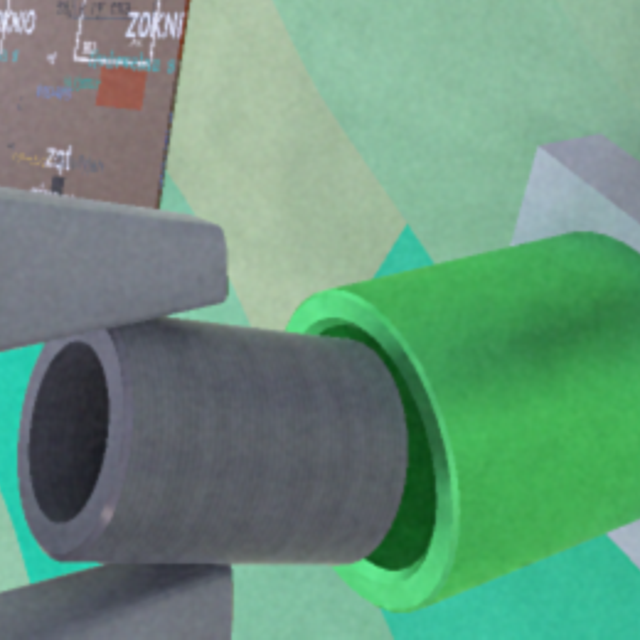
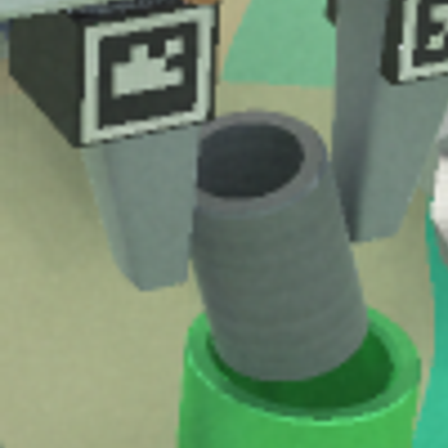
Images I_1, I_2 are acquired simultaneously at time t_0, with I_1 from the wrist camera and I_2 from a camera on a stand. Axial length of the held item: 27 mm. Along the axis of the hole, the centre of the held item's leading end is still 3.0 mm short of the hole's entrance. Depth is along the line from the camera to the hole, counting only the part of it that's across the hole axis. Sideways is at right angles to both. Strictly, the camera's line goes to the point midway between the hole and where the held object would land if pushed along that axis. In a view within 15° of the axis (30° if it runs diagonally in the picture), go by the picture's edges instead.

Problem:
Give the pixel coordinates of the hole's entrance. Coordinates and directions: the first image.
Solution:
[355, 447]

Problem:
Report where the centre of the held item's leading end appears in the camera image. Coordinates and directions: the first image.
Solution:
[338, 448]

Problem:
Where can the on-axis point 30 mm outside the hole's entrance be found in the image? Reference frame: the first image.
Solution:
[53, 542]

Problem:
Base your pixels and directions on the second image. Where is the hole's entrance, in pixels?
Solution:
[304, 352]

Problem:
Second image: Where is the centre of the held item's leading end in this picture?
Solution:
[291, 327]

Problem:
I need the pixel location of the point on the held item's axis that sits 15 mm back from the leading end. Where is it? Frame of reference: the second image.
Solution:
[266, 238]

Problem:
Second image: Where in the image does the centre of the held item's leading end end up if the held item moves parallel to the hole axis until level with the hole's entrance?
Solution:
[289, 346]

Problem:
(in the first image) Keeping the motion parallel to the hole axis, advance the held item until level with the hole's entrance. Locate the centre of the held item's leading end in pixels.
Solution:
[365, 440]

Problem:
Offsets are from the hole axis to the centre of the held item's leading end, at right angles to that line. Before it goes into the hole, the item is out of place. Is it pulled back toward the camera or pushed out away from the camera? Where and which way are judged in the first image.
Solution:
Pulled back

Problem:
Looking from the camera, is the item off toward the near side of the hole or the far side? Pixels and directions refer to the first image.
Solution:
Near side

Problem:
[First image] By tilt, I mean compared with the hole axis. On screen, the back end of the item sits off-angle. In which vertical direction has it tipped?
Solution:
Up

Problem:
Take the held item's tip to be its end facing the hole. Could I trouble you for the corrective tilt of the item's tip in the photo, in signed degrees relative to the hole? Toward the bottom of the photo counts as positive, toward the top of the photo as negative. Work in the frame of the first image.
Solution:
-15°
